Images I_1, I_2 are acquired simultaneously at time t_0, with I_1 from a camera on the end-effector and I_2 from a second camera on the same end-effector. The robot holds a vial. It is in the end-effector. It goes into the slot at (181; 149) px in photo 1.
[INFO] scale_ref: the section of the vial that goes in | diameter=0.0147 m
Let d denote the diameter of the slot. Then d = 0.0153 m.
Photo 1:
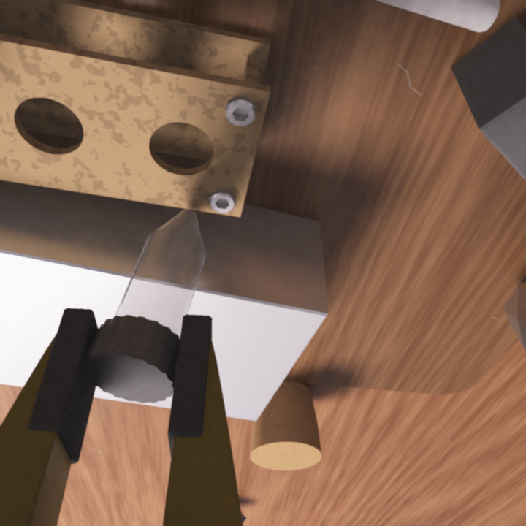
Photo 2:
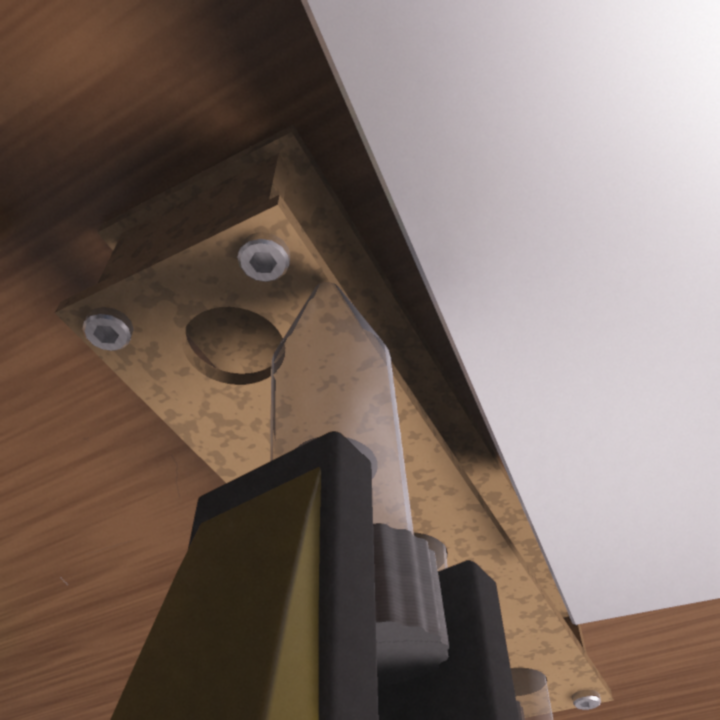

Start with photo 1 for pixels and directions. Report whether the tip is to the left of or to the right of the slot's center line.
right
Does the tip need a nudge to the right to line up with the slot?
no
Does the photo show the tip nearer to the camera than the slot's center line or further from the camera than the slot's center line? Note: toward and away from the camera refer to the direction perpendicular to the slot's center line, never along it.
further
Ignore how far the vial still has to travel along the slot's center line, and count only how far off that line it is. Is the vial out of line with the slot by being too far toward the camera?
No
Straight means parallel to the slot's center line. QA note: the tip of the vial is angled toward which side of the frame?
Right
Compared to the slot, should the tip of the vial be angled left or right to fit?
Left.
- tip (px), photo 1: (189, 214)
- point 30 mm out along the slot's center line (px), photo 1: (164, 241)
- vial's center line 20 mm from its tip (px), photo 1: (168, 271)
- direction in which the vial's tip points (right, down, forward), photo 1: [0.15, -0.72, 0.68]
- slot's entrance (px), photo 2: (233, 347)
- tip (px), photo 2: (326, 292)
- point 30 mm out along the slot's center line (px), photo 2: (197, 513)
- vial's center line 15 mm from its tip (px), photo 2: (331, 376)
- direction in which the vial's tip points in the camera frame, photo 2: [-0.07, -0.74, 0.67]
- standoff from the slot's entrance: 2.2 mm
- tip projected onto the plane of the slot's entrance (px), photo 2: (327, 282)
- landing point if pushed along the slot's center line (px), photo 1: (190, 208)
